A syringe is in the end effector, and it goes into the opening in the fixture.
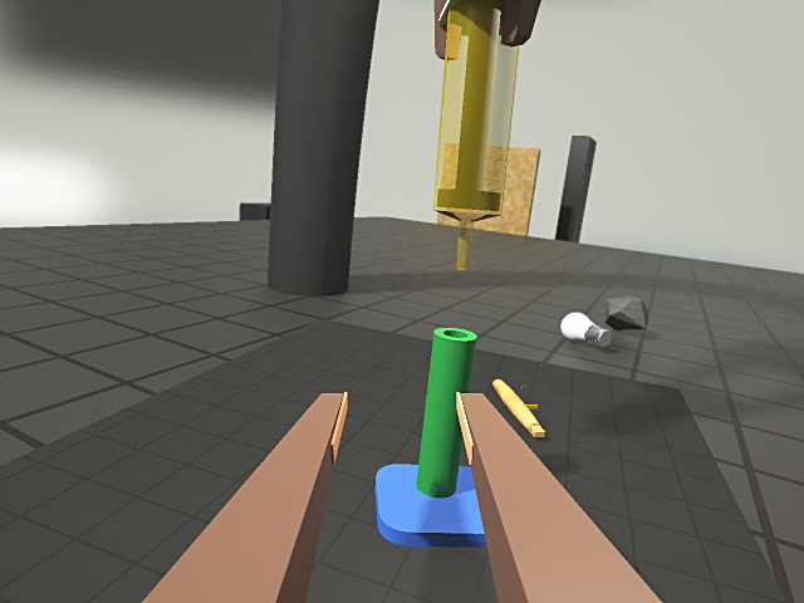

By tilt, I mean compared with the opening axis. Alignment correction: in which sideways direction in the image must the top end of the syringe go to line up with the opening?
Right

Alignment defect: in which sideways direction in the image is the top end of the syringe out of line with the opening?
Left

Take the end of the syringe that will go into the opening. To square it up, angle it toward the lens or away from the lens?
Away from the lens

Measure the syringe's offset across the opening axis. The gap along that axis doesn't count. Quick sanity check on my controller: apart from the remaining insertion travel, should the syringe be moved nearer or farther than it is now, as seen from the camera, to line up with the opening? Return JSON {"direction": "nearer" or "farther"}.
{"direction": "nearer"}

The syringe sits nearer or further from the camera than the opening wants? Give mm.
Further, 17.0 mm.

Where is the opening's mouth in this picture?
(455, 334)

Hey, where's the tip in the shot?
(462, 269)

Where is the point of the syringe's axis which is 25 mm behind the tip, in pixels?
(468, 197)

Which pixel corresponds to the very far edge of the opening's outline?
(455, 330)

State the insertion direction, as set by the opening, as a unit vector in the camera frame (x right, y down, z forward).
[-0.10, 0.97, 0.23]

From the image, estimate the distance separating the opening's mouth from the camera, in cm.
17.0 cm

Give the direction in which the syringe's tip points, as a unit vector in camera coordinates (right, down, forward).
[-0.07, 0.98, 0.18]

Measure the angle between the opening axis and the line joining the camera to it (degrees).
73.8

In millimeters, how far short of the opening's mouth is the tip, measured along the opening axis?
18.9 mm

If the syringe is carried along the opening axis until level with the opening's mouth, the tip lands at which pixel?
(455, 320)

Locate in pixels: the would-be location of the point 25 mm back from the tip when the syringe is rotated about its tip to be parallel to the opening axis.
(471, 197)
